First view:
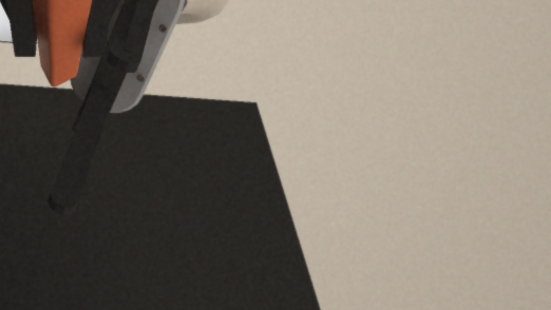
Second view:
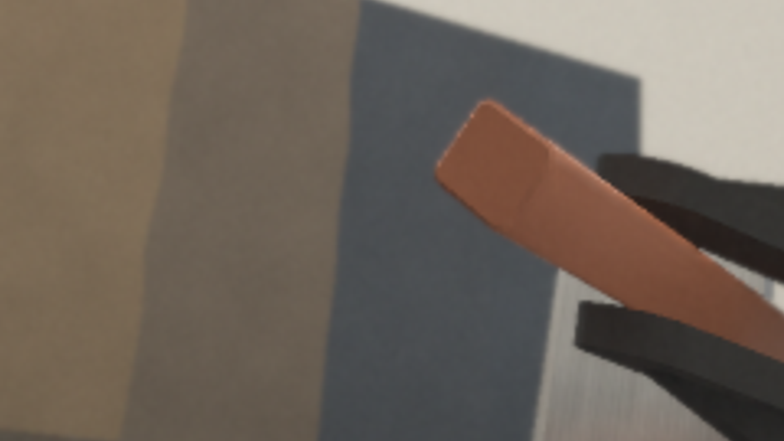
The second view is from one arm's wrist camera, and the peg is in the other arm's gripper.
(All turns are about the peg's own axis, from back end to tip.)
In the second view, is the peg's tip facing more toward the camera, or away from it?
Toward

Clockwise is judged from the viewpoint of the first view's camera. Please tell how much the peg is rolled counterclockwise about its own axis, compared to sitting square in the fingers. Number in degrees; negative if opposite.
27
